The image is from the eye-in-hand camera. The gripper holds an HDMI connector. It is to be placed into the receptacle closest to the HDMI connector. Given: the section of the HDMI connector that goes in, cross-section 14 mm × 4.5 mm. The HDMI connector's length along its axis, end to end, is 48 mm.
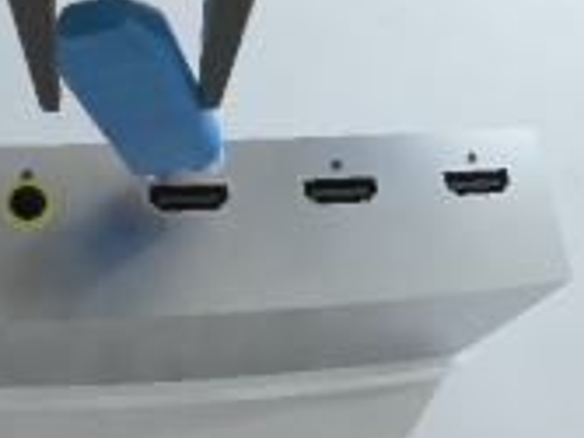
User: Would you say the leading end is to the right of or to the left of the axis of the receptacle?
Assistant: Left
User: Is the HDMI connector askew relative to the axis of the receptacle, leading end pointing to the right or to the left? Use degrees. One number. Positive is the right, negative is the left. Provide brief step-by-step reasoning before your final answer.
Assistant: Leading end at [187, 170]
30 mm back along its center line: [135, 84]
If it were straight, that would be at [213, 83]
The difference has a component of 73.9 px to the left
At about 6.75 px/mm, that's 73.9 / 6.75 = 10.9 mm
Its back end leans asin(10.9 / 30) = 21° that way, so its leading end points to the right
Answer: 21
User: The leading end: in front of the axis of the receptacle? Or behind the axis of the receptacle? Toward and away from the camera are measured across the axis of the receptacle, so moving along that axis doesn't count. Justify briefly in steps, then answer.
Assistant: Leading end at [187, 170], receptacle at [189, 197]
Gap along the axis ≈ 4.9 mm
Pushed straight in, it lands at [183, 181]
Its miss has a component of 13.8 px away from the viewer
Scale that way ≈ 5.01 px/mm
Offset = 13.8 / 5.01 = 2.8 mm
Answer: Behind
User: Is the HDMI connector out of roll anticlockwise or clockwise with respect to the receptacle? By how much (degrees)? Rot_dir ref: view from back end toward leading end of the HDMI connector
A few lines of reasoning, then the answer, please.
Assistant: Across its leading end, its midline runs from [149, 176] to [225, 163]
Matched to the receptacle, that would run from [149, 178] to [225, 162]
So it's rolled about 3° clockwise
Answer: 3° clockwise
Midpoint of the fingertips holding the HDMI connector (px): [129, 102]
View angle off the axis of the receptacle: 25°
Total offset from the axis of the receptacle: 3.3 mm
